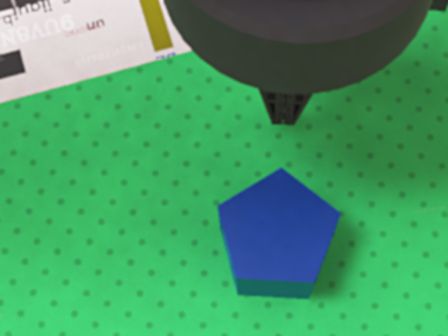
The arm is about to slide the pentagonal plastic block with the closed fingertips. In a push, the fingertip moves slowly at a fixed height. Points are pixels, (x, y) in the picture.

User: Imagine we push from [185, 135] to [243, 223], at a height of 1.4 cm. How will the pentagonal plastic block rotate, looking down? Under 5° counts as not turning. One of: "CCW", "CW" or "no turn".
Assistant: CCW
